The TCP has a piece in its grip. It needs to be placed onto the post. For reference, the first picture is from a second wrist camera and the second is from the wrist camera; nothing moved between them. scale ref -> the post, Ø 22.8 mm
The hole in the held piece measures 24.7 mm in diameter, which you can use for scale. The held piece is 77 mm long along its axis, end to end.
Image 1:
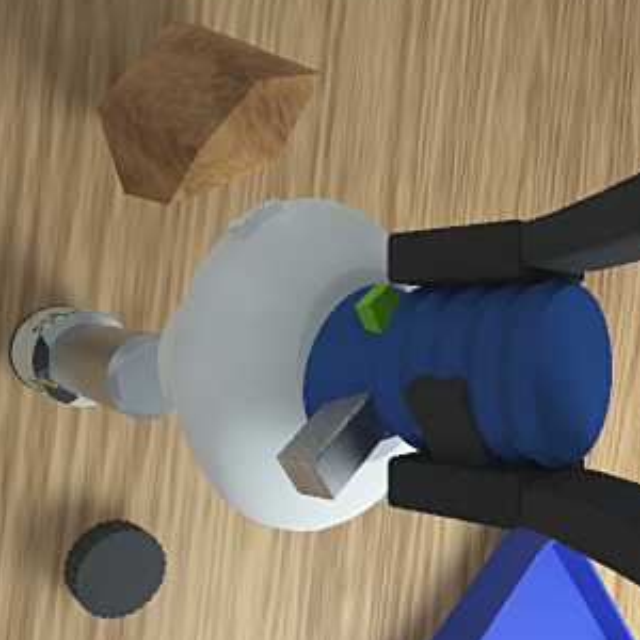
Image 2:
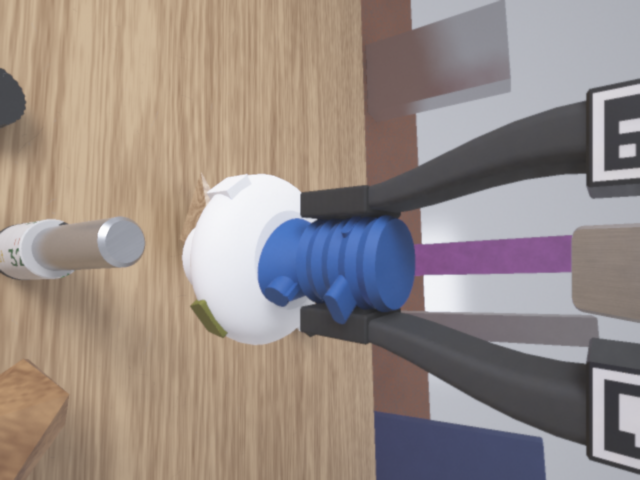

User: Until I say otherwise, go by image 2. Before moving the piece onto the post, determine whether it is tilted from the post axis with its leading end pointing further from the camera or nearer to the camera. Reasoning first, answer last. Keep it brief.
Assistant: Leading end at x=216, y=257
50 mm back along its center line: x=315, y=260
If it were straight, that would be at x=330, y=250
The difference has a component of 13.0 px nearer to the camera
At about 1.41 px/mm, that's 13.0 / 1.41 = 9.2 mm
Its back end leans asin(9.2 / 50) = 11° that way, so its leading end points further from the camera
Answer: further
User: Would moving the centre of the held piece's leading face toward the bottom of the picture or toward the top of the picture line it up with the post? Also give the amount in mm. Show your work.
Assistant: Leading end at x=216, y=257, post at x=125, y=241
Gap along the axis ≈ 48.0 mm
Pushed straight on, it lands at x=136, y=261
Its miss has a component of 20.9 px toward the bottom of the picture
Scale that way ≈ 2.22 px/mm
Offset = 20.9 / 2.22 = 9.4 mm
Answer: up, 9.4 mm
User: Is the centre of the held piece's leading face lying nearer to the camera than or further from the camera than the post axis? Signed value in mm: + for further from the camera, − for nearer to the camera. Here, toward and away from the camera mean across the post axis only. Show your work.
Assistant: Image 2: leading end at x=216, y=257, post at x=125, y=241
Image 1: leading end at x=222, y=359, post at x=155, y=377
Let g be the gap along the axis, d the offset away from image 2's camera, and s the offset downward in image 2
s ≈ 9.4 mm
In image 2 it looks 30.7 mm out along the axis: 0.57 g + 0.82 d - 0.04 s = 30.7
In image 1 it looks 11.2 mm out along the axis: 0.38 g - 0.86 d - 0.33 s = 11.2
Solving: g = 48.0 mm, d = 4.6 mm
Answer: +4.6
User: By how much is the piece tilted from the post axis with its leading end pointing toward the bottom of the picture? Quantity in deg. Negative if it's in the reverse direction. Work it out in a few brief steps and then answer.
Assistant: Leading end at x=216, y=257
50 mm back along its center line: x=315, y=260
If it were straight, that would be at x=330, y=250
The difference has a component of 8.1 px toward the bottom of the picture
At about 3.12 px/mm, that's 8.1 / 3.12 = 2.6 mm
Its back end leans asin(2.6 / 50) = 3° that way, so its leading end points toward the top of the picture
Answer: -3
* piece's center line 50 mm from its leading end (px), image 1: x=417, y=366
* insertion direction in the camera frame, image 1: [-0.66, -0.06, 0.75]
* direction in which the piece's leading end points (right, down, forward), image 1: [-0.79, 0.00, 0.62]
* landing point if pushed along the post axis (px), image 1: x=136, y=342
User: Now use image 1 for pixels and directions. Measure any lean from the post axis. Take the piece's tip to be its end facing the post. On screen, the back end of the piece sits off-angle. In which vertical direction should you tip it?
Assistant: Down
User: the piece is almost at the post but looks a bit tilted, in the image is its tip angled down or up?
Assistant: its tip is angled down.
